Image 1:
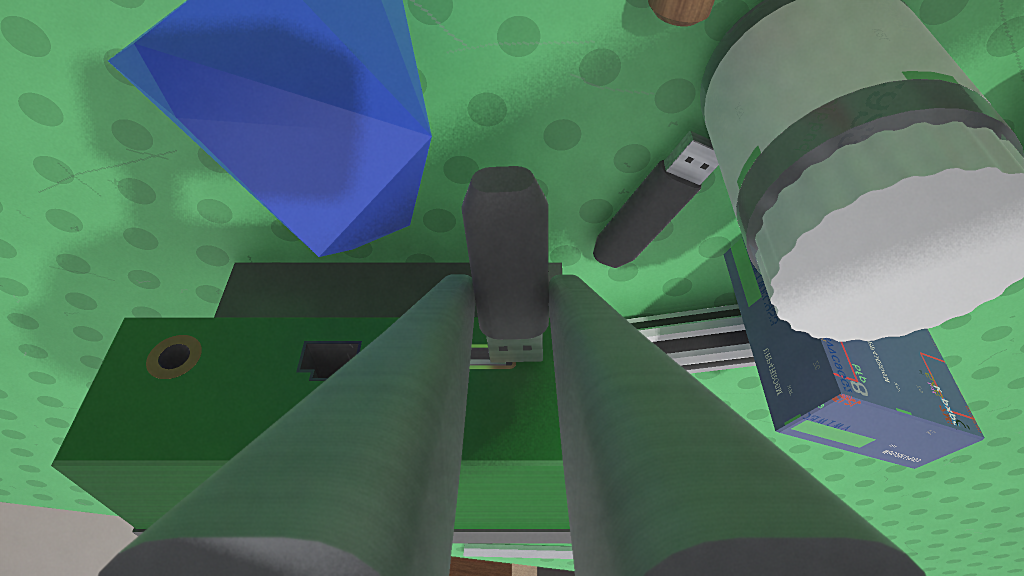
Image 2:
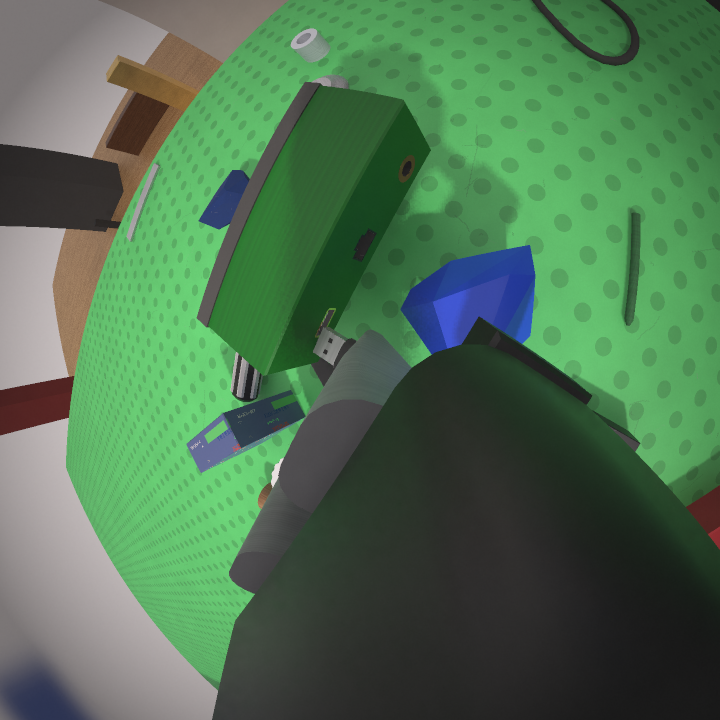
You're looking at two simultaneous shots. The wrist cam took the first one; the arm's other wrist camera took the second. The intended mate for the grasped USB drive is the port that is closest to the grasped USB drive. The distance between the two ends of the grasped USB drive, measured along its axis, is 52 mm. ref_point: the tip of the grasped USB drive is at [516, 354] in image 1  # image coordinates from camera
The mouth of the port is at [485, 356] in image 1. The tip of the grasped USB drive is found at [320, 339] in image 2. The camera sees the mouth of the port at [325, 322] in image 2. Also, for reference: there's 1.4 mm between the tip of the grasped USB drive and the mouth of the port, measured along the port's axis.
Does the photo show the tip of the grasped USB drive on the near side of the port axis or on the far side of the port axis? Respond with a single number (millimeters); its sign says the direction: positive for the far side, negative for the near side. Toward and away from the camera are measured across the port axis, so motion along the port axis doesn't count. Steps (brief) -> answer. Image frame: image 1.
Image 1: leading end at [516, 354], port at [485, 356]
Image 2: leading end at [320, 339], port at [325, 322]
Let g be the gap along the axis, d the offset away from image 1's camera, and s the offset to the right in image 1
s ≈ 7.2 mm
In image 1 it looks 0.1 mm out along the axis: 0.55 g + 0.83 d - 0.04 s = 0.1
In image 2 it looks 2.1 mm out along the axis: 0.9 g + 0.41 d + 0.15 s = 2.1
Solving: g = 1.3 mm, d = -0.4 mm
So: -0.4
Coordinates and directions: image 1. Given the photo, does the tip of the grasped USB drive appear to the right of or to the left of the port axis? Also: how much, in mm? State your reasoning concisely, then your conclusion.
Leading end at [516, 354], port at [485, 356]
Gap along the axis ≈ 1.4 mm
Pushed straight in, it lands at [516, 357]
Its miss has a component of 31.2 px right
Scale that way ≈ 4.35 px/mm
Offset = 31.2 / 4.35 = 7.2 mm
So: right, 7.2 mm
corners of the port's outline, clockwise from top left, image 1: [458, 347], [512, 347], [512, 365], [457, 365]
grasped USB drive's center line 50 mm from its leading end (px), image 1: [503, 186]
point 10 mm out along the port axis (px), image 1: [483, 331]
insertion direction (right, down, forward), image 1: [0.00, 0.64, 0.77]
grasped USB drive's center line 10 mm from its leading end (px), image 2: [338, 350]
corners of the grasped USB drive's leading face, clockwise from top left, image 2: [322, 326], [328, 326], [317, 350], [312, 351]
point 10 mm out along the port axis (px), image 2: [343, 335]
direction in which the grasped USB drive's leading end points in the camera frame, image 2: [-0.81, -0.51, 0.30]
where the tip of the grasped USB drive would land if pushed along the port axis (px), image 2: [317, 337]
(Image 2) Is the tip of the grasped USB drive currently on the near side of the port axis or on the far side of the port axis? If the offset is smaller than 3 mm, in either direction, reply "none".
none
